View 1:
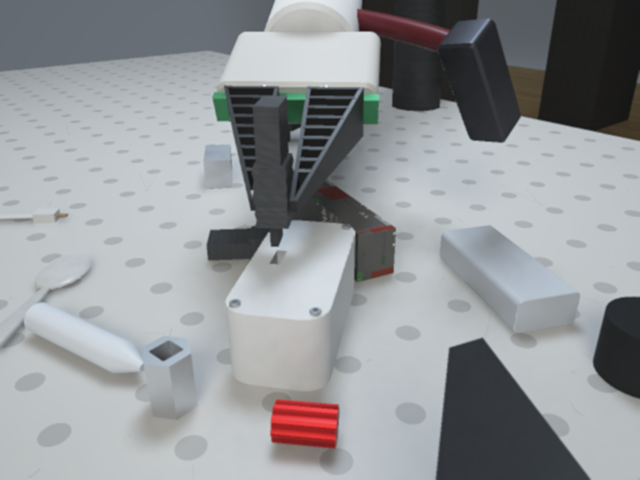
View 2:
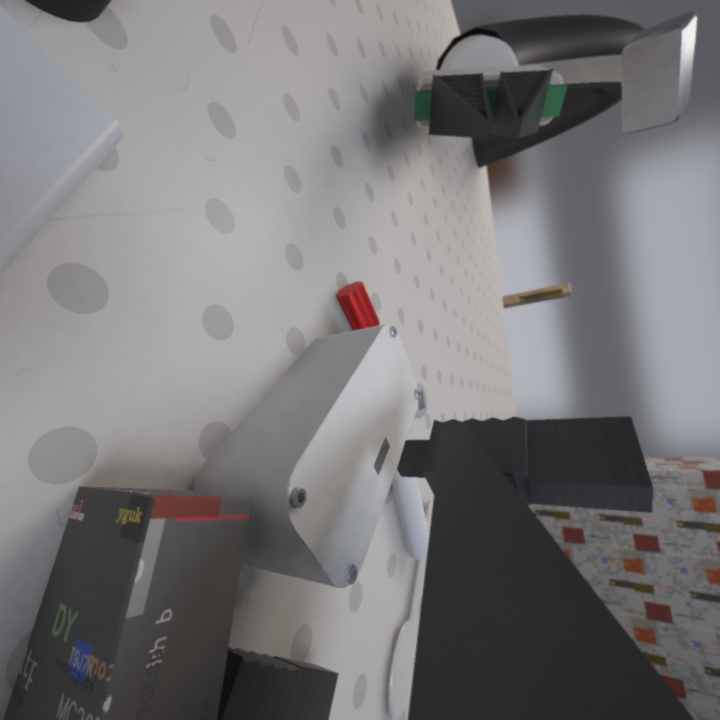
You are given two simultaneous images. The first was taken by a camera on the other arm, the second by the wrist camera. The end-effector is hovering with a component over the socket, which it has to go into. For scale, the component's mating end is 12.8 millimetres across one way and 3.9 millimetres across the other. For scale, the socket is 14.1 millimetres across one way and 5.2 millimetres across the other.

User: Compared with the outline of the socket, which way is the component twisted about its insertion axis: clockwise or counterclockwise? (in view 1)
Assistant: It's twisted counterclockwise.
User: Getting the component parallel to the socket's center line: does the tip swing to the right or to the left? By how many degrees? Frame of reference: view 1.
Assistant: 0°
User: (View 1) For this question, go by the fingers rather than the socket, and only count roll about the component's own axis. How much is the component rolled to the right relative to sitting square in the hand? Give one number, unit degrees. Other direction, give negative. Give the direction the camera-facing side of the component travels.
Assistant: 0
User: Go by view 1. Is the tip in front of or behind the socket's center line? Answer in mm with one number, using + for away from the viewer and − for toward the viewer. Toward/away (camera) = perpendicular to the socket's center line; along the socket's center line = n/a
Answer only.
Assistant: 1
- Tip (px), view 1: (277, 241)
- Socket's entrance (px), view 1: (278, 257)
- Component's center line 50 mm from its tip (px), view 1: (272, 138)
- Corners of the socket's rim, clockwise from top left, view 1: (276, 250), (287, 250), (279, 264), (269, 263)
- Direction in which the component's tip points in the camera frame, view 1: [0.01, 0.91, 0.42]
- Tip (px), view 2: (402, 457)
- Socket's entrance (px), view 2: (382, 455)
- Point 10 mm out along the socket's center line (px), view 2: (407, 455)
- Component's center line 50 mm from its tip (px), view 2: (567, 460)
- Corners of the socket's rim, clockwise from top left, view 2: (385, 436), (390, 446), (378, 476), (373, 466)
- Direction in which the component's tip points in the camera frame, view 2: [-0.86, 0.12, 0.50]
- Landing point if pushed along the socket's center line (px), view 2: (382, 457)
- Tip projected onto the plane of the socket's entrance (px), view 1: (277, 256)
